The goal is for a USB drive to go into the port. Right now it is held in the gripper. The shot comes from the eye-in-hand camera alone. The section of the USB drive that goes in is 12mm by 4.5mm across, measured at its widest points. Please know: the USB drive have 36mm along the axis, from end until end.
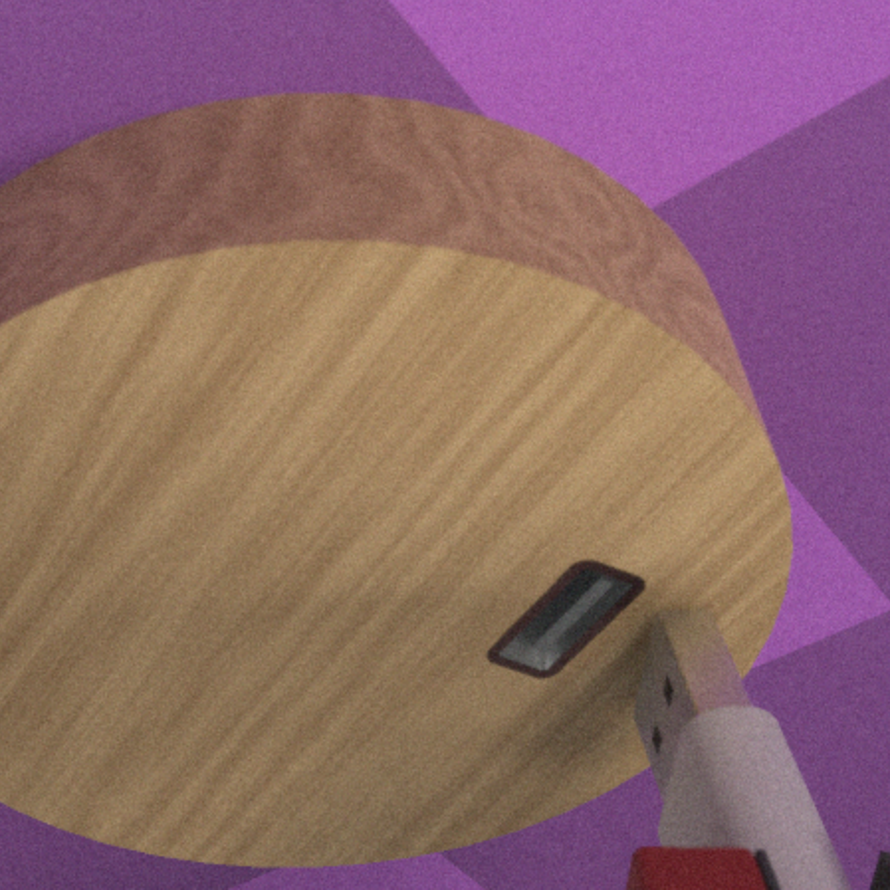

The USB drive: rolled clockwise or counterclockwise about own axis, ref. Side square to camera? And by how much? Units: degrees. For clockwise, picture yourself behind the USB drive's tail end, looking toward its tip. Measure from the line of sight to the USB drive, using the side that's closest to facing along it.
clockwise, 24.6 degrees
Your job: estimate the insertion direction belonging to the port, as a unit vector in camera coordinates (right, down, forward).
[0.01, -0.65, 0.76]
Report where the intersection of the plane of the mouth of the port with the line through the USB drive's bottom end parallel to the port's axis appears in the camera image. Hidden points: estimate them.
(668,653)
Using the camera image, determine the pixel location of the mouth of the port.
(564,620)
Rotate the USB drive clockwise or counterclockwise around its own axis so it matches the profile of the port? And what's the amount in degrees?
clockwise, 25.3 degrees
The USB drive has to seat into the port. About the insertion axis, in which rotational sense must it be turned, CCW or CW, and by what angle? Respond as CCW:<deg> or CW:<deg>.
CW:25.3
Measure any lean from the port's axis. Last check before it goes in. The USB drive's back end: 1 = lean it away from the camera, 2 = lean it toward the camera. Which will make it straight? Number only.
1
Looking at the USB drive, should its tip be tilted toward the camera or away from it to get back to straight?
toward
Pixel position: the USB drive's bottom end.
(671,663)
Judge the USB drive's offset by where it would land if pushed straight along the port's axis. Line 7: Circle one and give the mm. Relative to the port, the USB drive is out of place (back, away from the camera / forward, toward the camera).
Back, away from the camera, 7 mm
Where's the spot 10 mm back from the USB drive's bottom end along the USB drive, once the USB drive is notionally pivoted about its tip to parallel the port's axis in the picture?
(700,768)
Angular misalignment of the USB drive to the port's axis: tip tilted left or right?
left
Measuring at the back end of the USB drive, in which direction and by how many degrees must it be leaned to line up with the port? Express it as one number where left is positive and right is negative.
+4.2°
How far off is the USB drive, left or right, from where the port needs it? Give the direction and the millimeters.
7 mm right
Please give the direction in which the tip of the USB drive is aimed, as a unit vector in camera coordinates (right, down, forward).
[-0.02, -0.53, 0.85]
